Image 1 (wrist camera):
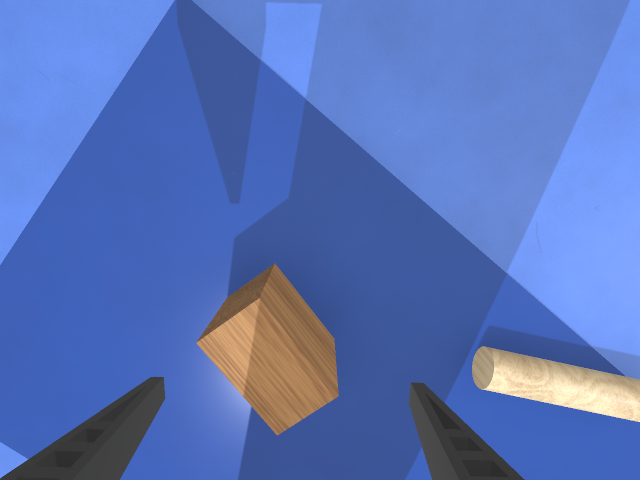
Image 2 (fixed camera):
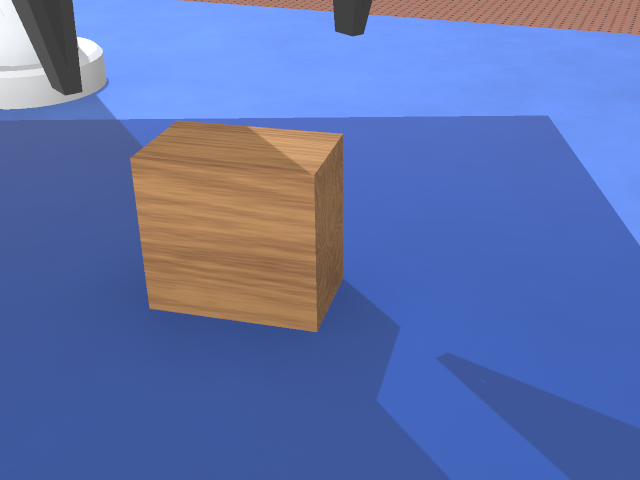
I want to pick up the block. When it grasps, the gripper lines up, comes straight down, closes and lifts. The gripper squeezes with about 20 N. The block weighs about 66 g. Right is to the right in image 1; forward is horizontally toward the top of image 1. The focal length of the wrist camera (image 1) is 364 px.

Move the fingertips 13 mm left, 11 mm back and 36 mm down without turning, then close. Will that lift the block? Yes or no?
Yes

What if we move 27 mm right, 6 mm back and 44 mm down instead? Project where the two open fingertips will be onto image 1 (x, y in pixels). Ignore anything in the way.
[262, 342] and [444, 346]

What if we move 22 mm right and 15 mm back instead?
[228, 424] and [468, 430]

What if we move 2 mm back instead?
[164, 391] and [409, 397]

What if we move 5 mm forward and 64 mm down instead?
[215, 303] and [381, 307]

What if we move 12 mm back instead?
[167, 416] and [408, 421]

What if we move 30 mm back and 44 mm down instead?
[208, 388] and [385, 392]

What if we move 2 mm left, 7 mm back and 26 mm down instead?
[187, 365] and [389, 369]
